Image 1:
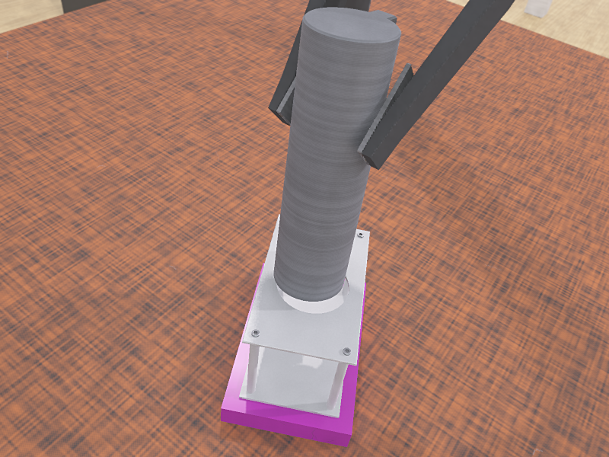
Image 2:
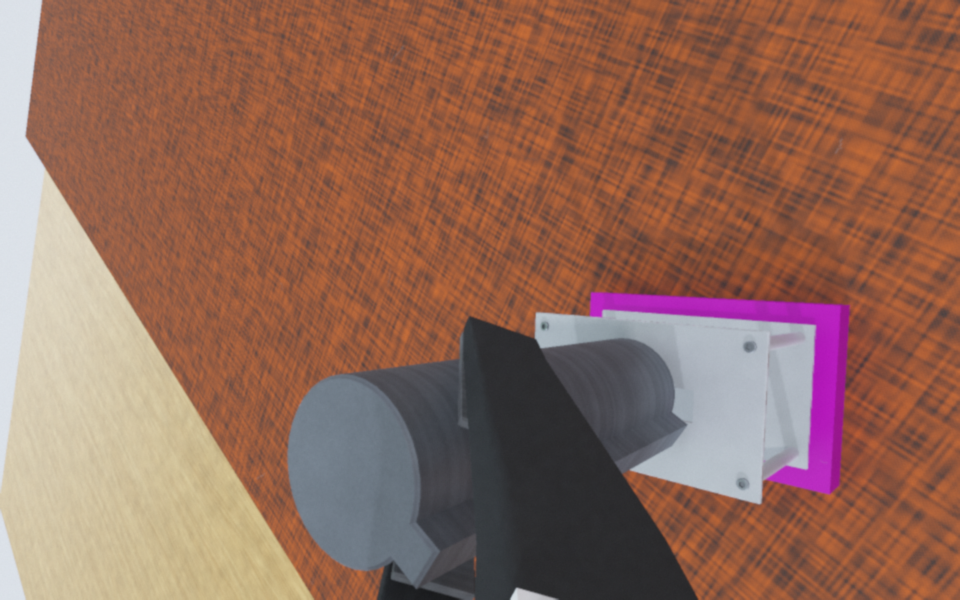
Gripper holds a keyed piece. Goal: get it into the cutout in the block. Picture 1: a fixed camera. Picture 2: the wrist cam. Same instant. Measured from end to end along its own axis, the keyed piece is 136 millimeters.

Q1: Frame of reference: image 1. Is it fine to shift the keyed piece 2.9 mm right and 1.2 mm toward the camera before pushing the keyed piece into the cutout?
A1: No. Swing the keyed piece's tail end 5.7 degrees toward the camera, pivoting on its tip. Turn it 31.4 degrees counterclockwise, as seen from its tail end. Then make that move, and push it straight in.
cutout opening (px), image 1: [312, 283]
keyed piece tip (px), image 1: [308, 276]
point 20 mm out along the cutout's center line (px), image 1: [317, 259]
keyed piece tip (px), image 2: [624, 389]
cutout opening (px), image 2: [626, 395]
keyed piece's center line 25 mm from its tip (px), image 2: [594, 398]
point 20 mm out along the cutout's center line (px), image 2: [598, 402]
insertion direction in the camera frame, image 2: [0.67, -0.01, 0.74]
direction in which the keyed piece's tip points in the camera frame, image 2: [0.60, 0.00, 0.80]
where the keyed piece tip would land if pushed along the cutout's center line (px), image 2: [629, 388]
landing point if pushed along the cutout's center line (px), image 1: [308, 281]
